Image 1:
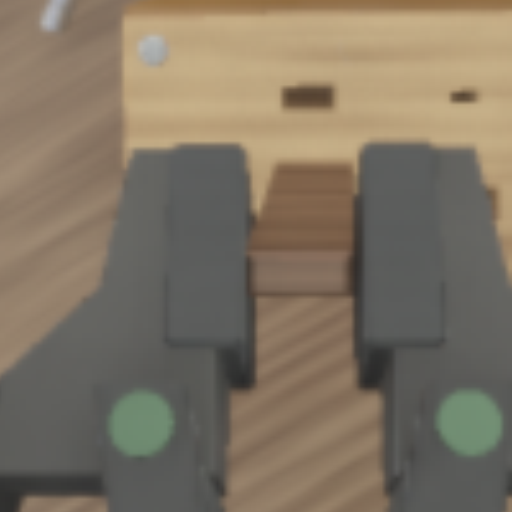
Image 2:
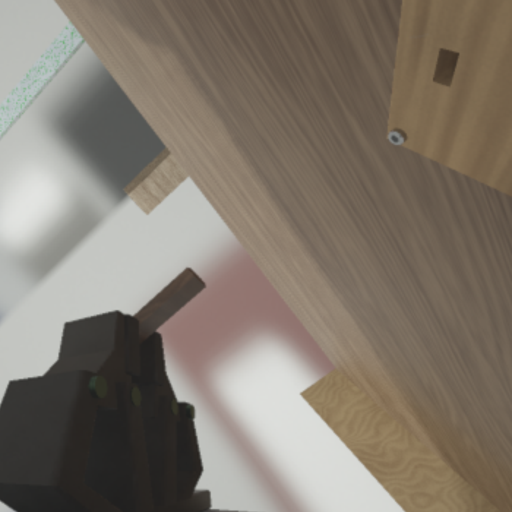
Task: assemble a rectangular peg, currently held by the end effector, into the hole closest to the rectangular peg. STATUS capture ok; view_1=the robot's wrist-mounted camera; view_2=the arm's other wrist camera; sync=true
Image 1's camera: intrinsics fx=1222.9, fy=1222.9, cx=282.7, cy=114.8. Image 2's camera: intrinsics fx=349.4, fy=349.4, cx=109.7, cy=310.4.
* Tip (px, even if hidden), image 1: (314, 176)
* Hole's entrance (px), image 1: (308, 98)
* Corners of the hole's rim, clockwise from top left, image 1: (282, 85), (335, 85), (335, 110), (282, 111)
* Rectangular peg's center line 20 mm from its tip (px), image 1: (308, 216)
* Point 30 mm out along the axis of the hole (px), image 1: (310, 124)
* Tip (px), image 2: (198, 275)
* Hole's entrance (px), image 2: (445, 68)
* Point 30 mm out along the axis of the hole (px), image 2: (329, 166)
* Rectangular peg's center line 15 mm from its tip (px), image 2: (157, 311)
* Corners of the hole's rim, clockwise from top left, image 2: (440, 47), (459, 52), (450, 87), (432, 81)
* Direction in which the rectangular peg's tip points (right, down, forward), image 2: [0.71, -0.66, -0.27]
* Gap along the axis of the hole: 71.0 mm
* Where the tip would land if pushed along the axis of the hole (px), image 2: (444, 67)
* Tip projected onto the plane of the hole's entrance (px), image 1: (310, 97)
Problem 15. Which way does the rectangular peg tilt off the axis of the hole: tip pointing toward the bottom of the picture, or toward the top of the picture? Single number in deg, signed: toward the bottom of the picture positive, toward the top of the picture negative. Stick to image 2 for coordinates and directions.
-1
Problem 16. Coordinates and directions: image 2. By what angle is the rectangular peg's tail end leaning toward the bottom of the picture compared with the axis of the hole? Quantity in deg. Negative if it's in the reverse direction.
1
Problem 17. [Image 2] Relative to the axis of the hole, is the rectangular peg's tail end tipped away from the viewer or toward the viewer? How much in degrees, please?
2 degrees away
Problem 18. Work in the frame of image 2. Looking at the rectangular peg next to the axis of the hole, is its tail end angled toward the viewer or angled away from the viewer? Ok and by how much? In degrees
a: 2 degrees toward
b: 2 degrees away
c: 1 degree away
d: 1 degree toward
b
